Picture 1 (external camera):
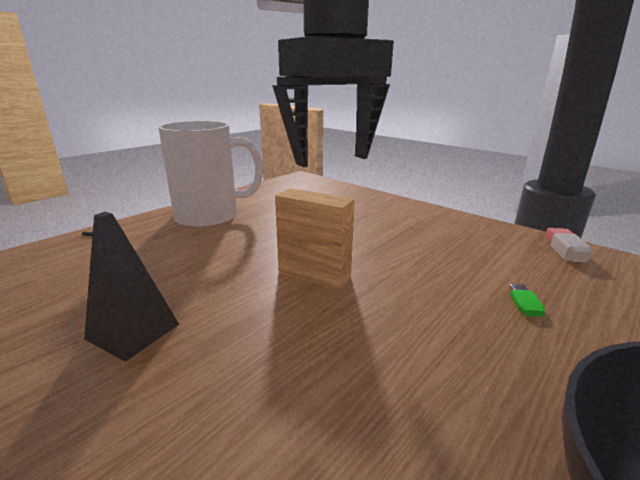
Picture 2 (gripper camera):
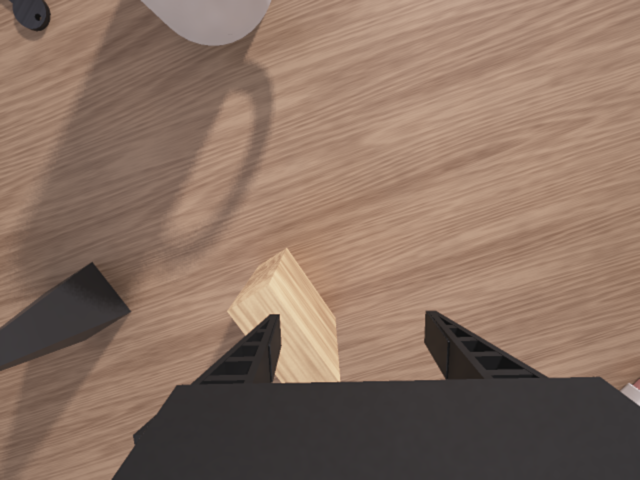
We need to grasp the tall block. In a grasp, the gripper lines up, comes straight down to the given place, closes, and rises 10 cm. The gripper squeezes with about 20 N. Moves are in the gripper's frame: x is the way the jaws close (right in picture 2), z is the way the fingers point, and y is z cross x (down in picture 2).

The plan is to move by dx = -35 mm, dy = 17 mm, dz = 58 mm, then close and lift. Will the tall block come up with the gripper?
Yes.

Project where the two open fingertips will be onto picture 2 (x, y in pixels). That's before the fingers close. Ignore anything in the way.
(237, 309) and (335, 307)

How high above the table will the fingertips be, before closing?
39 mm

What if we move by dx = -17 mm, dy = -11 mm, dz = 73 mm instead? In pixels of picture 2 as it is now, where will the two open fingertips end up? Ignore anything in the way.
(268, 258) and (362, 255)

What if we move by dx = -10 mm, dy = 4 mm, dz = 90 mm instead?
(283, 273) and (369, 270)
